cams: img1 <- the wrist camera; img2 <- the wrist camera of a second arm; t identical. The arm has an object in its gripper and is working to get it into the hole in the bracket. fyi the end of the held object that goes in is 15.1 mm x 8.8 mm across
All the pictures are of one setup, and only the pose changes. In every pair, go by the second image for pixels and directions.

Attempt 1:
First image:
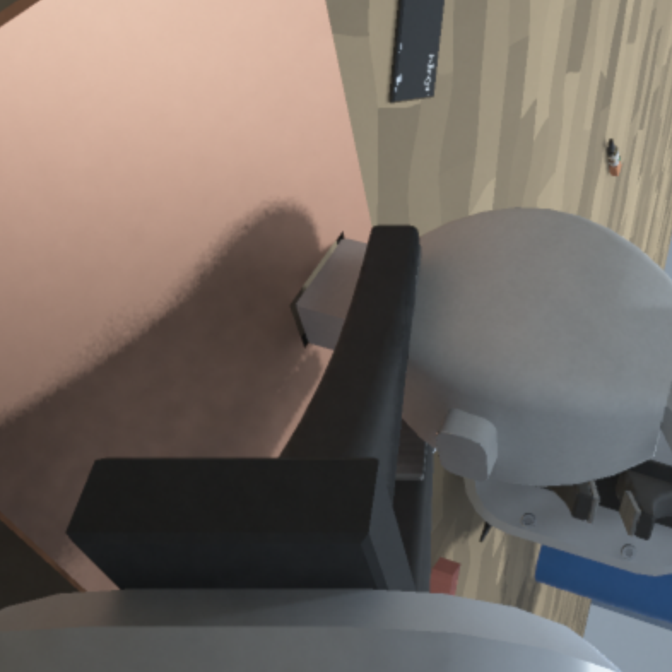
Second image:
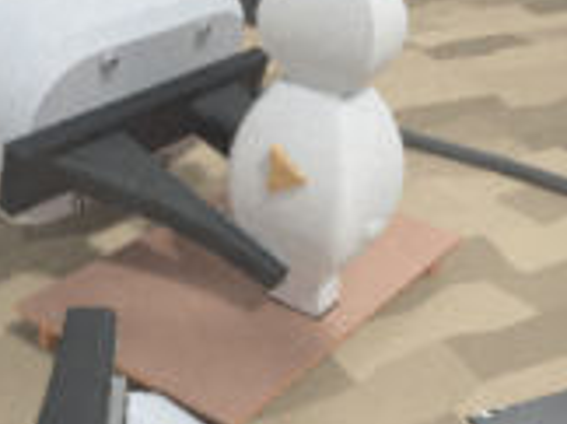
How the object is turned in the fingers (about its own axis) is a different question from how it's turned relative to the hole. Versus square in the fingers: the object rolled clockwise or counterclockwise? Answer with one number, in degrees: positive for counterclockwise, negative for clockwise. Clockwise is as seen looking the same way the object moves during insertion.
0

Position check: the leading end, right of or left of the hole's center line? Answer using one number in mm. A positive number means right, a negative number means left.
0
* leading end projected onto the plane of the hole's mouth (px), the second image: (301, 299)

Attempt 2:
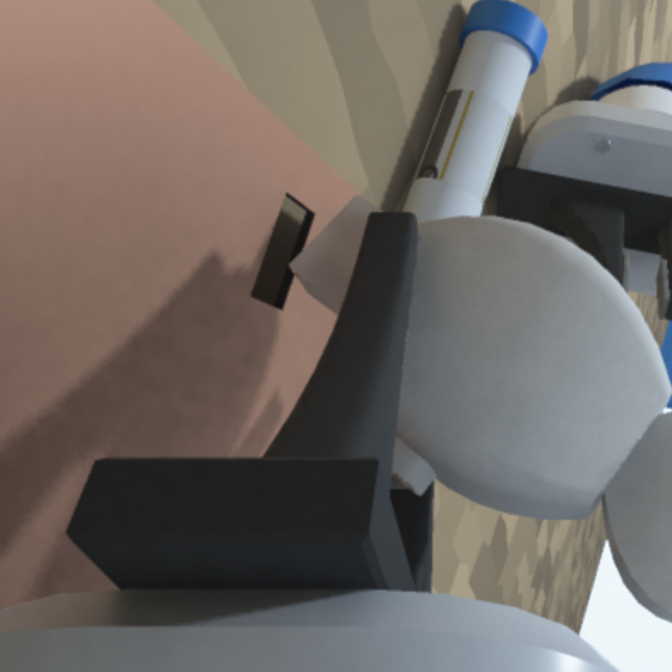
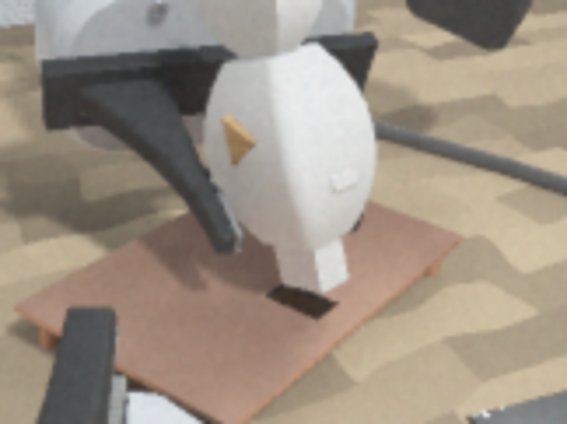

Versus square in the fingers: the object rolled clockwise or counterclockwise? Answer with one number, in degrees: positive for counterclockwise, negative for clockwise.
+15

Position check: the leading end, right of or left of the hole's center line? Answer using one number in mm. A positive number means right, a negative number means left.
+3
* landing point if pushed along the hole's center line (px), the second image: (312, 304)

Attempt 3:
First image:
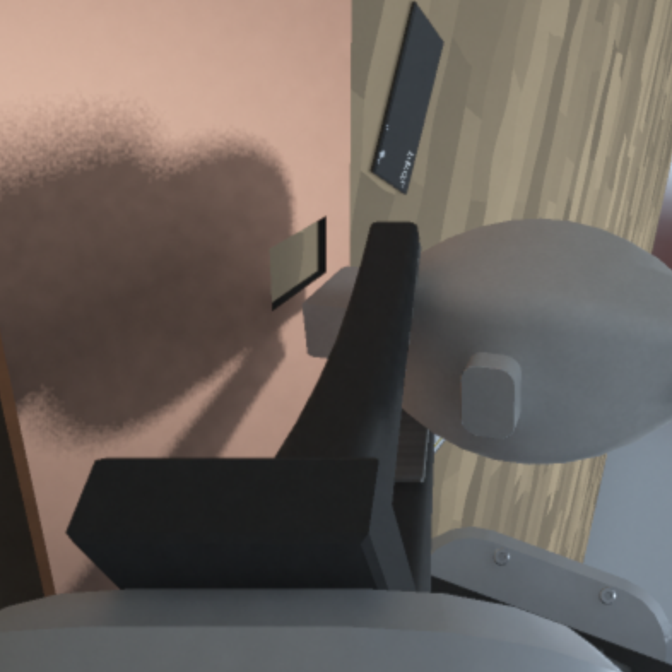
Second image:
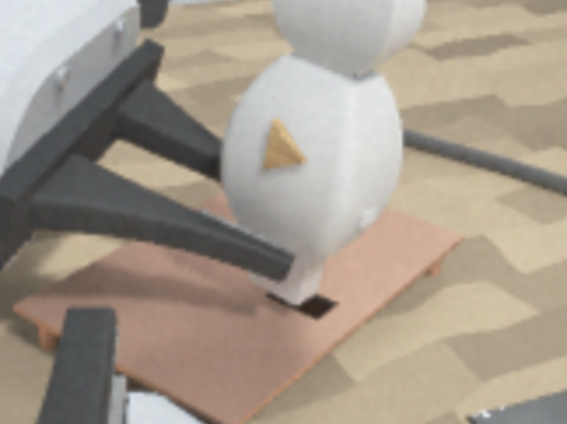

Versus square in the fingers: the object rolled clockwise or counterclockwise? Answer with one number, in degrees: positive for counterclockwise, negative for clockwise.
-24

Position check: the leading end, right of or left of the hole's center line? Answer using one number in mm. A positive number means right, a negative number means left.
-5
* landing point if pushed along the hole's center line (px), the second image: (280, 305)

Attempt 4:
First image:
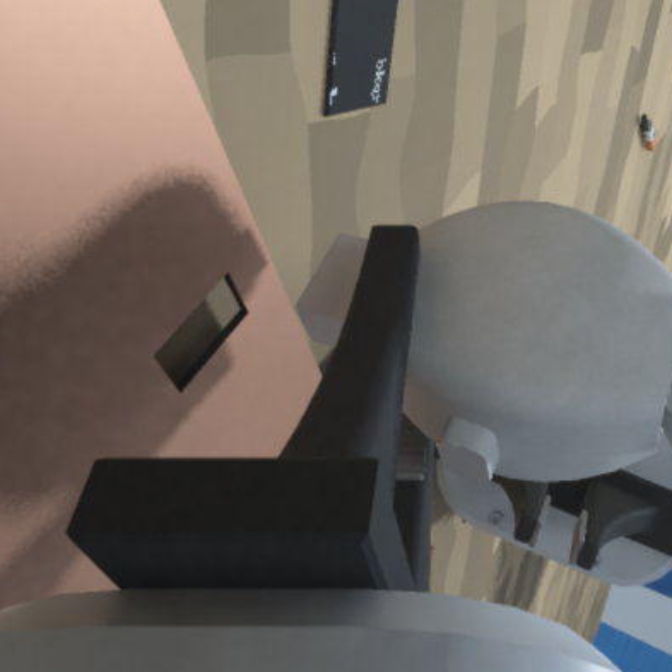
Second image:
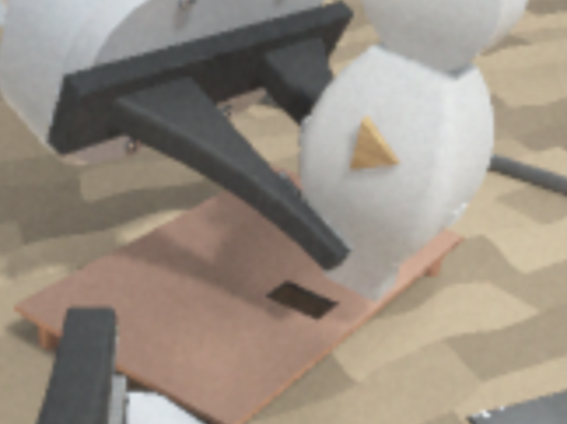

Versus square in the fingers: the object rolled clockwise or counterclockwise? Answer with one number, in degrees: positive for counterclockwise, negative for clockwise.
+7

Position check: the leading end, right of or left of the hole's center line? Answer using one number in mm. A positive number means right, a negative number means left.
+13
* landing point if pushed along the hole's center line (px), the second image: (351, 321)

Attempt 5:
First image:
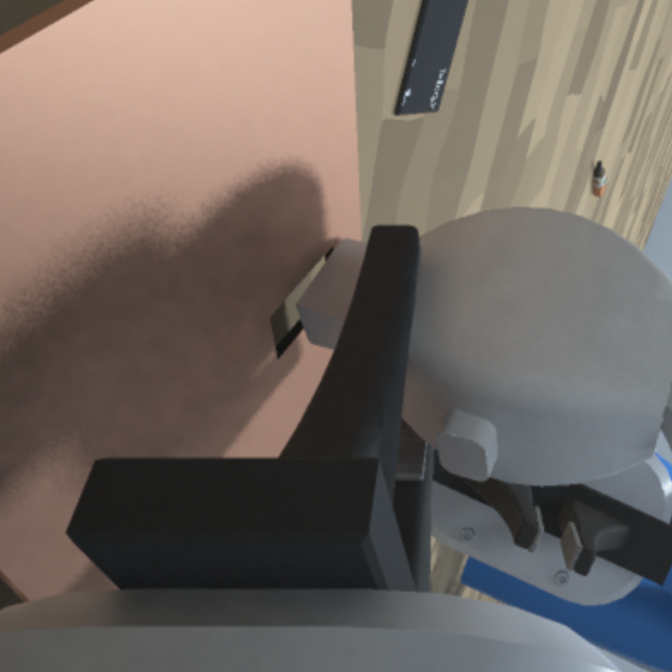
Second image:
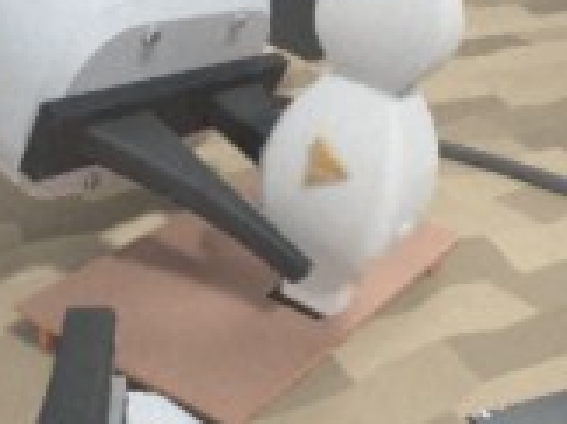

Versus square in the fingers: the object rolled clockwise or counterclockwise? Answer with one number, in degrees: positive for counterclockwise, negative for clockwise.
0

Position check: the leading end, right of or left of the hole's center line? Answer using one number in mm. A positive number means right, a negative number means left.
+3
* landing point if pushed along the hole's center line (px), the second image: (313, 304)
